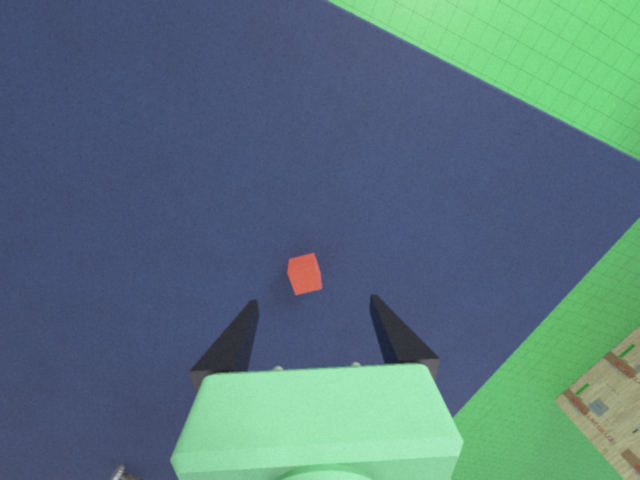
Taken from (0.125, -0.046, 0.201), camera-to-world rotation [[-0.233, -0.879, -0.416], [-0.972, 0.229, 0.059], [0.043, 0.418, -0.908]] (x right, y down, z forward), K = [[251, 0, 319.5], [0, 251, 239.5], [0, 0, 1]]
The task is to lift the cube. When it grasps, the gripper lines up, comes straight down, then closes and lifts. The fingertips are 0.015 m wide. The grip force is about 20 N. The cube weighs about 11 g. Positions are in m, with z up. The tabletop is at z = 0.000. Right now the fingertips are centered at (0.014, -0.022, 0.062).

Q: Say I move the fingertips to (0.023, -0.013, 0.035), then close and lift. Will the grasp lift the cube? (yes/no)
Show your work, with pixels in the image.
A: Open fingertips: (250, 278) and (349, 274)
Their height above the table: 0.035 m
Way in: clear.
Between the pads: nothing. They close 0.012 m short of it.
Answer: no

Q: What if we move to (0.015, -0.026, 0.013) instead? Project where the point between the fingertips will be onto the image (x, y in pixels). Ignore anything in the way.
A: (317, 266)

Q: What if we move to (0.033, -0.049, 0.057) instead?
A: (345, 269)

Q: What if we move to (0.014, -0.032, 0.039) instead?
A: (325, 282)

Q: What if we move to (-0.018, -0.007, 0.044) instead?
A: (305, 325)
